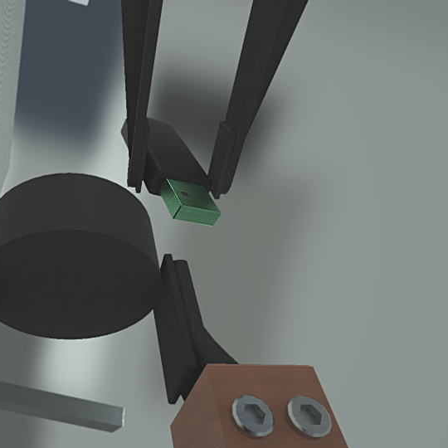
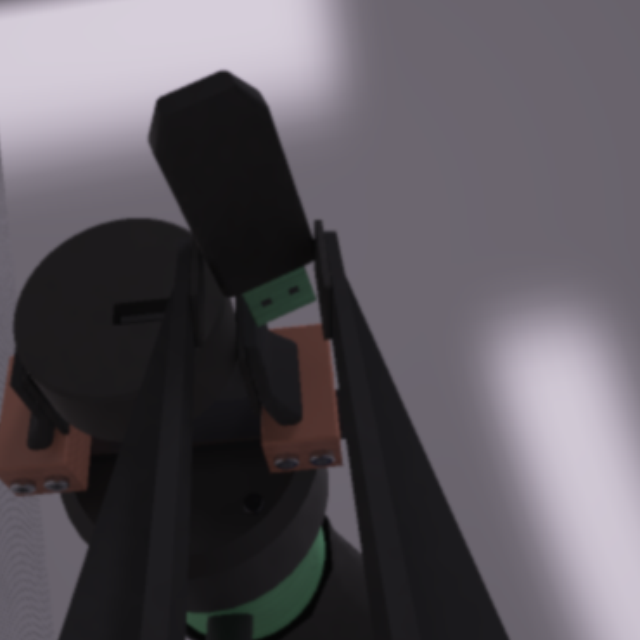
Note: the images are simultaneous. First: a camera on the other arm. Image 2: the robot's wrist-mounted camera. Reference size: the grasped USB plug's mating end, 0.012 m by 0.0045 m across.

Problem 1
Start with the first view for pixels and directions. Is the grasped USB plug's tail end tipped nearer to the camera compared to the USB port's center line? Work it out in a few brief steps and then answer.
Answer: Tip at (197, 216)
30 mm back along its center line: (161, 155)
If it were straight, that would be at (176, 147)
The difference has a component of 3.9 px further from the camera
At about 2.7 px/mm, that's 3.9 / 2.7 = 1.4 mm
Its tail end leans asin(1.4 / 30) = 3° that way, so its tip points nearer to the camera
=> No
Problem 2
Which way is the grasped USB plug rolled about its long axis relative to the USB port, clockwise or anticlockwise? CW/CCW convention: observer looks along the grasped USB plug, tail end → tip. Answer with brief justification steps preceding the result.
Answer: Across its tip, its midline runs from (193, 223) to (202, 209)
Matched to the USB port, that would run from (195, 223) to (199, 209)
So it's rolled about 18° anticlockwise
=> Anticlockwise
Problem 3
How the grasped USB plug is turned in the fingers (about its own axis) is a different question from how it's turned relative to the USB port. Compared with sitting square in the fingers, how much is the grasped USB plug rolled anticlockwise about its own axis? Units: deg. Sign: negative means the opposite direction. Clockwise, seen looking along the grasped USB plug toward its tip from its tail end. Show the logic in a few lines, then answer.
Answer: Across its tip, its midline runs from (193, 223) to (202, 209)
Square in the fingers, that would run from (195, 223) to (199, 209)
So it's rolled about 17° anticlockwise
=> 17
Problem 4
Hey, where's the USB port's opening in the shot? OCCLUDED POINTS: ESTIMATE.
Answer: (90, 227)
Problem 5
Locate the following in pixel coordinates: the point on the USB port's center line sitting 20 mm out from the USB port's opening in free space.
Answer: (88, 178)
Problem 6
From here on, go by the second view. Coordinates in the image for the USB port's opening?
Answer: (144, 311)
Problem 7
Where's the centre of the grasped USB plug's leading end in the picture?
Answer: (283, 305)
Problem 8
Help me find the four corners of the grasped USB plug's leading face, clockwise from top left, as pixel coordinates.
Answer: (250, 310), (308, 284), (317, 301), (257, 328)
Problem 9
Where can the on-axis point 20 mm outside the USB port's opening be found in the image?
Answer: (117, 250)
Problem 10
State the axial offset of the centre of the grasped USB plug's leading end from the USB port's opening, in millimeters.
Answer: 1.5 mm
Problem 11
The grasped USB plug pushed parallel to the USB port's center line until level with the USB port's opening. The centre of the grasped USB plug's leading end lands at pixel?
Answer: (284, 310)
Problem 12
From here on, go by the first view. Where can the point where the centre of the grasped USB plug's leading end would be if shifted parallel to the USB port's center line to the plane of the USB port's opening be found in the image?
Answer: (198, 220)
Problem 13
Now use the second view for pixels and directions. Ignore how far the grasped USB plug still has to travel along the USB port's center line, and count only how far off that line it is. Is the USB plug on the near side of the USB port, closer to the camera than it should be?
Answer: Yes
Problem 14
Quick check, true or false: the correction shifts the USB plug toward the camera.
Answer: False
